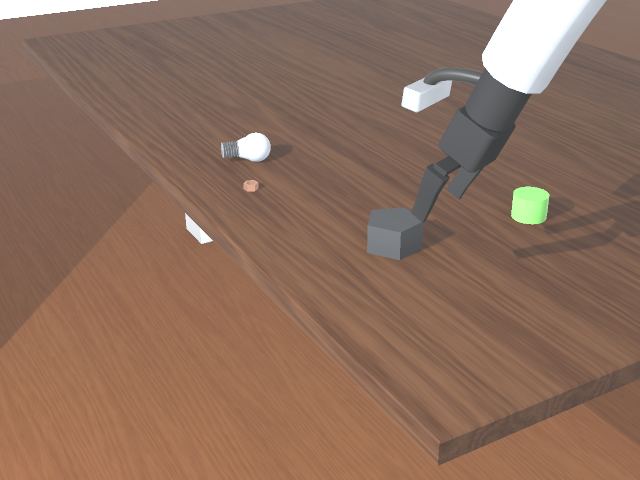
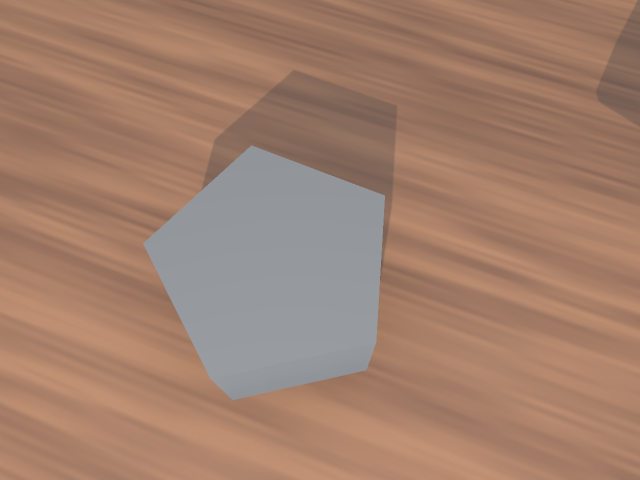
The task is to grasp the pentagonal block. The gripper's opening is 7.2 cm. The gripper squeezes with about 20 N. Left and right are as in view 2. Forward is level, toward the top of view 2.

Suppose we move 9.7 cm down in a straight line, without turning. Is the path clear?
Yes
